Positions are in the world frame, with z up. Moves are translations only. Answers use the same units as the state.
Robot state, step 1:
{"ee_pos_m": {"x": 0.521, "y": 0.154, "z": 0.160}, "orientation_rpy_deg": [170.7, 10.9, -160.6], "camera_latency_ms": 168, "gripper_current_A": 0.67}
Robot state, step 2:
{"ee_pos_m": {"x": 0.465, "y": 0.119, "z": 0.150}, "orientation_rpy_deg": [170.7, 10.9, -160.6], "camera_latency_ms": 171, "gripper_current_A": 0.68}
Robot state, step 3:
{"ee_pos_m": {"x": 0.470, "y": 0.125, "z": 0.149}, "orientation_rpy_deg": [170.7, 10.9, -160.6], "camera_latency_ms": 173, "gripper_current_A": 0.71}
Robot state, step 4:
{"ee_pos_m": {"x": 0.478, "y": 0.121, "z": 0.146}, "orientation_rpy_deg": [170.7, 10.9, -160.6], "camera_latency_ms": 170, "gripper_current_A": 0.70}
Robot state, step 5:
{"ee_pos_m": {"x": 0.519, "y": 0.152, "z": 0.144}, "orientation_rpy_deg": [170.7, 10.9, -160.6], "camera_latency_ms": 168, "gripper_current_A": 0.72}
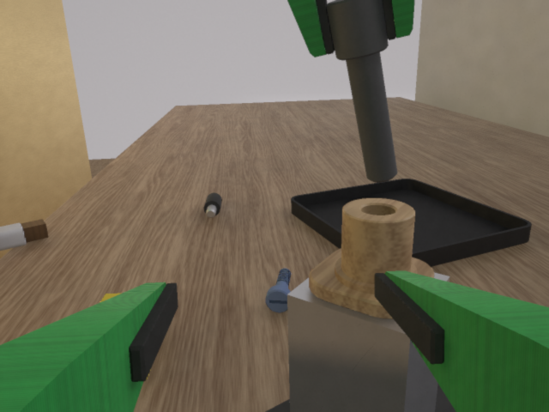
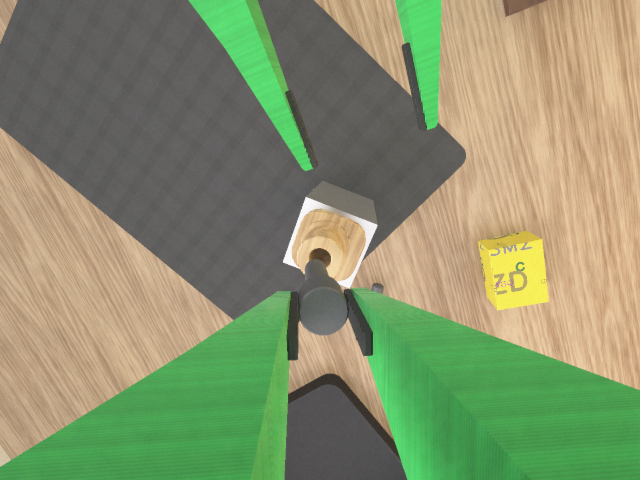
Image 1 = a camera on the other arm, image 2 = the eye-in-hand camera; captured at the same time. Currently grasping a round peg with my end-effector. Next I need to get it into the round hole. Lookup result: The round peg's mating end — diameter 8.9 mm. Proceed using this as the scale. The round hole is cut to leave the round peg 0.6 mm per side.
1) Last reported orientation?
[170.7, 10.9, -160.6]
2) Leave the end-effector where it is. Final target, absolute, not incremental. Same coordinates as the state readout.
{"x": 0.519, "y": 0.152, "z": 0.144}
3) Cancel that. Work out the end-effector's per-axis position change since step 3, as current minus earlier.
{"x": 0.049, "y": 0.027, "z": -0.005}
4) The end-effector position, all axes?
{"x": 0.519, "y": 0.152, "z": 0.144}
